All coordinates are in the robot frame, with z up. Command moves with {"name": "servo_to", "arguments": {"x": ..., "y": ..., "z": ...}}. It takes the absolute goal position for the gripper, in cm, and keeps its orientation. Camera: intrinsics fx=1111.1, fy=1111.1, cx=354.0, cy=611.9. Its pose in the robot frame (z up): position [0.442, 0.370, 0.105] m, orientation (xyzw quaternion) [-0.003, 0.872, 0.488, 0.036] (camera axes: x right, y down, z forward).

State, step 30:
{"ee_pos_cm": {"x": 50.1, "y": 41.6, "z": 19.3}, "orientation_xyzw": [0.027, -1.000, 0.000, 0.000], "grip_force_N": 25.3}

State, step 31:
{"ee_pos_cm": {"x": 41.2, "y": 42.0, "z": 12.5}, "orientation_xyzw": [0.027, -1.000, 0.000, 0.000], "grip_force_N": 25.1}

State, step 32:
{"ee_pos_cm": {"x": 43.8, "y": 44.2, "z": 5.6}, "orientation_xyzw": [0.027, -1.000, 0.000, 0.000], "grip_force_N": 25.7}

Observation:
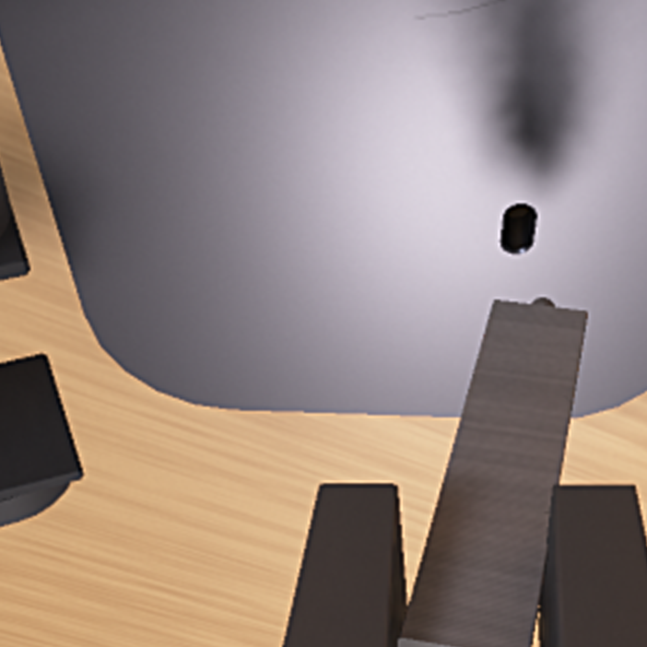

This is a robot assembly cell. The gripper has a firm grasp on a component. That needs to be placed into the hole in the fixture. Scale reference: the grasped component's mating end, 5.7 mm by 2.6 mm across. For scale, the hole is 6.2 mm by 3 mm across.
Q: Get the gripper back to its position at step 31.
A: {"name": "servo_to", "arguments": {"x": 41.2, "y": 42.0, "z": 12.5}}
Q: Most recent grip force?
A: 25.7 N
